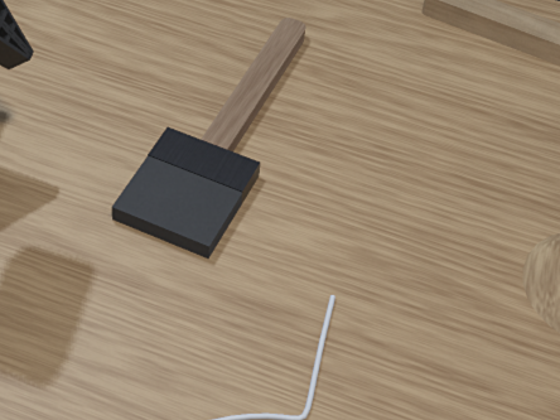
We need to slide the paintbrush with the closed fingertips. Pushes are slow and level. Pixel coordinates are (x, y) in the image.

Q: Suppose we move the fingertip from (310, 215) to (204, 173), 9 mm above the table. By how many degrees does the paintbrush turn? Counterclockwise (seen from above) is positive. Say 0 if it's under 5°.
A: -19
